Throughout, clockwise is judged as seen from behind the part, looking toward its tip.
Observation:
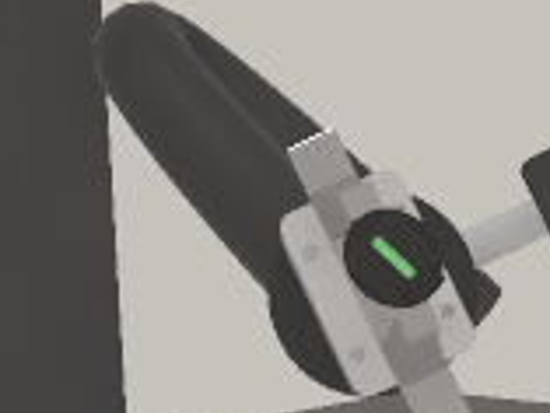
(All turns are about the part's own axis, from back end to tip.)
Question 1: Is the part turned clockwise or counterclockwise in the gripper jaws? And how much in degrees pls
Clockwise, 20°
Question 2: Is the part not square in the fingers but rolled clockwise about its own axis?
Yes
